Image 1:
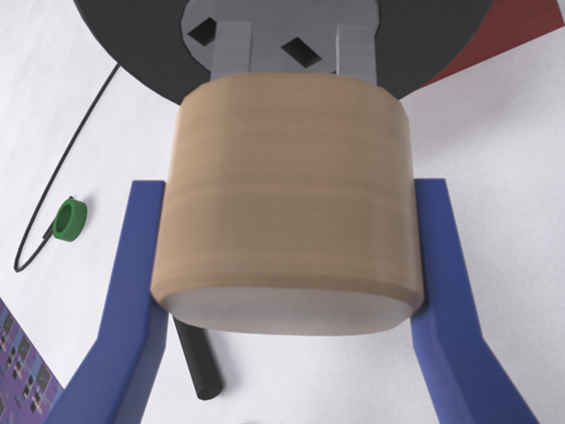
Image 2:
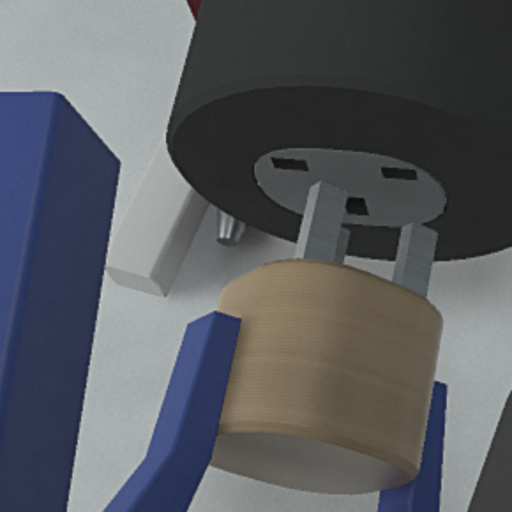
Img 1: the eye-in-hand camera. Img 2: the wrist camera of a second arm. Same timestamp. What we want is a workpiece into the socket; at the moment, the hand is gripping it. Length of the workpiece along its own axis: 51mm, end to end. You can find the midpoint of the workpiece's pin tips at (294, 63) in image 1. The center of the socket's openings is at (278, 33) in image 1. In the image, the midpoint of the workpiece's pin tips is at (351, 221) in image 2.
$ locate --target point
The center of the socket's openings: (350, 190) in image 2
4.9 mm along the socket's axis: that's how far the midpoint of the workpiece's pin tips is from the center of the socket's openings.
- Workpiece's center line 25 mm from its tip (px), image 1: (290, 171)
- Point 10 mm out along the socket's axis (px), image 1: (278, 72)
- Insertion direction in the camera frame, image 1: [0.01, -0.92, 0.39]
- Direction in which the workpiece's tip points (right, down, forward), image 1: [0.04, -0.92, 0.39]
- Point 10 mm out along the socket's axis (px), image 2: (342, 234)
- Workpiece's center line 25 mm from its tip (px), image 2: (327, 333)
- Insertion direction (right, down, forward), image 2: [0.09, -0.88, 0.46]
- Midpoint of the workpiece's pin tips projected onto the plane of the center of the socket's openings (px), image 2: (355, 200)
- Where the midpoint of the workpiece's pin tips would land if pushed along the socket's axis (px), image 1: (294, 45)

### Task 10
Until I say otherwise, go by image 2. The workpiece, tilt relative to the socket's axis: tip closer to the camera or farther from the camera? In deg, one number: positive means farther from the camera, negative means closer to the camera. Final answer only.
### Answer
+0.8

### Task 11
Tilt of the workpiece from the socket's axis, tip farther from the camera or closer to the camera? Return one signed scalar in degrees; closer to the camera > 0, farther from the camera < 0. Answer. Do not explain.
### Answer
-0.8

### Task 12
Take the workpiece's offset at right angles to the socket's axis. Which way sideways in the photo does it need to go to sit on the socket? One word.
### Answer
left

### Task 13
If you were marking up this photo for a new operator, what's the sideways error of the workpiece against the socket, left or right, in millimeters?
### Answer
Right, 1 mm

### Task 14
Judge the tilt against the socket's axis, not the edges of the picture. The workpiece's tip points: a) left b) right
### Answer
b

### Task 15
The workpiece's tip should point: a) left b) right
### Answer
a

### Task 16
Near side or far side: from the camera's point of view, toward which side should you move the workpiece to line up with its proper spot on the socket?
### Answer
Near side

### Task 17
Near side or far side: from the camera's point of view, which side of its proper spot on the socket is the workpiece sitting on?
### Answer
Far side

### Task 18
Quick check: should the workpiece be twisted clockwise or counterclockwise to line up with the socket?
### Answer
counterclockwise
